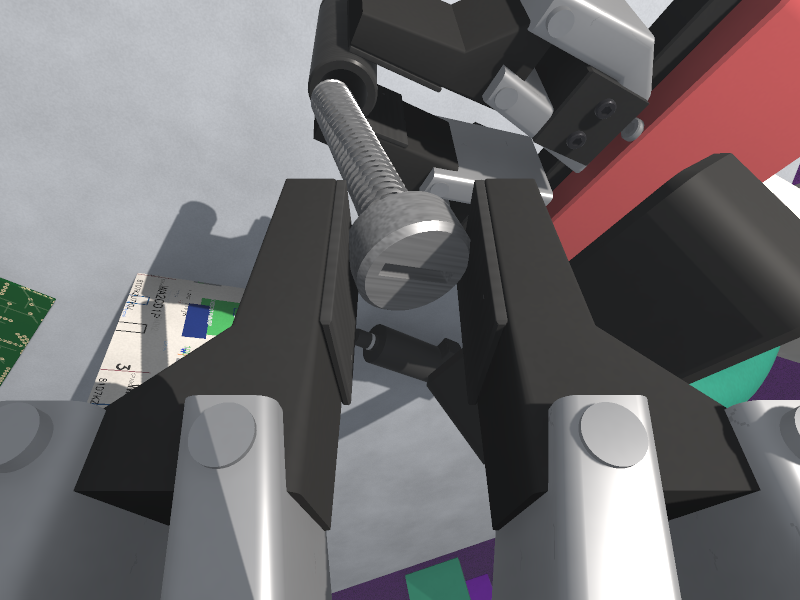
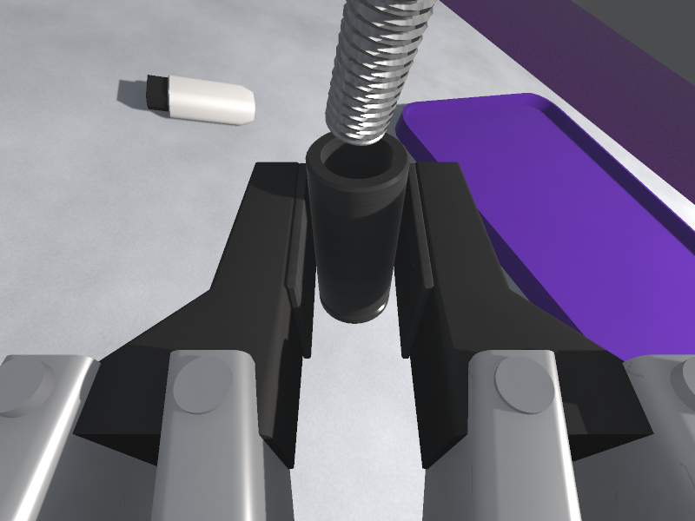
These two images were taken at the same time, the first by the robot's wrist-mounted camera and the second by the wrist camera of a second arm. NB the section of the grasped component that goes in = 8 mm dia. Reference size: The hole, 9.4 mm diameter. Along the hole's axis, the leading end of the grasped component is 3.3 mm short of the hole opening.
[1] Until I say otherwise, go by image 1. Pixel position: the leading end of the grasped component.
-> (331, 99)

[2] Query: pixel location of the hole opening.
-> (342, 93)

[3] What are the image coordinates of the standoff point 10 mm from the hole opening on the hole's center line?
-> (340, 124)

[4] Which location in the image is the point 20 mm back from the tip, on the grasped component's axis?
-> (360, 158)

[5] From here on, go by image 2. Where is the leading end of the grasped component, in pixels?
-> (355, 122)

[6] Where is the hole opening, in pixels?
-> (357, 154)

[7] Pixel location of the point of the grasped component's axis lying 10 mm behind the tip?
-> (376, 48)

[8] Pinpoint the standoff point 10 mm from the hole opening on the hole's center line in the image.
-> (359, 75)

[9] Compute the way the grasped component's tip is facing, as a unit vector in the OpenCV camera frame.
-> [-0.19, 0.42, 0.89]

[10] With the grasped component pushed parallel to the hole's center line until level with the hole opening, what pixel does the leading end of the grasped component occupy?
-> (355, 145)

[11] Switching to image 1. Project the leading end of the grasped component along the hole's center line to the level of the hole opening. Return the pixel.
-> (331, 90)

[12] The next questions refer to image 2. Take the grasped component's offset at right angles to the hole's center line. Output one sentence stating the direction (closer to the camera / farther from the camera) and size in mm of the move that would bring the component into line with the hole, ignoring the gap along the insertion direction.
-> Move it 2 mm closer to the camera.

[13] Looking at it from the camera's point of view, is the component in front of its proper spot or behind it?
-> behind

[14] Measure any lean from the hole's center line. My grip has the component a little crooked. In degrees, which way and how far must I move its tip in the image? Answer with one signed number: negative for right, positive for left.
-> -11°

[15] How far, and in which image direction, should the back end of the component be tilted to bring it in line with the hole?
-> 11° to the left

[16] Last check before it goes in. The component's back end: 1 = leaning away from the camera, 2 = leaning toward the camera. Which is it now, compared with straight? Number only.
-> 2

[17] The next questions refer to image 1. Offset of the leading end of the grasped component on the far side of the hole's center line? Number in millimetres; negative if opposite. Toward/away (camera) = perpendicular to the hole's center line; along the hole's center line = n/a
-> 0
